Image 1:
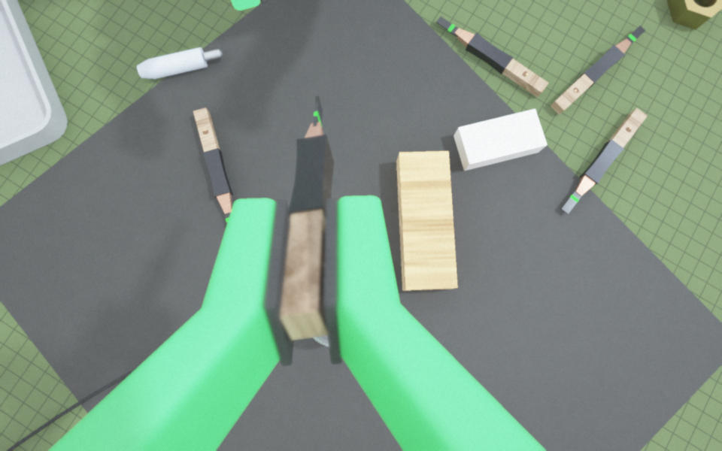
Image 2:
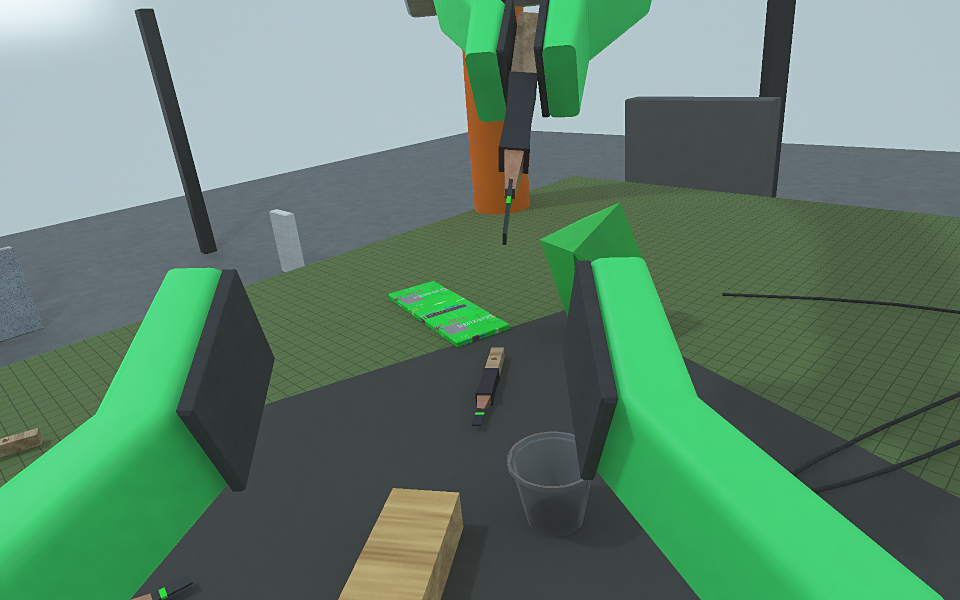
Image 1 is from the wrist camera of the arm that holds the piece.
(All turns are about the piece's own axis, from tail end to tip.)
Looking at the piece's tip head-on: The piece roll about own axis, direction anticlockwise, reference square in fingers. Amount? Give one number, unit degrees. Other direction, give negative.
-10
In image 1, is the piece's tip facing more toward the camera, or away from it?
Away
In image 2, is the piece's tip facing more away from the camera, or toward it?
Toward
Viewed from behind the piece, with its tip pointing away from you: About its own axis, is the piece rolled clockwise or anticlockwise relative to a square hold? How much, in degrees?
10 degrees anticlockwise
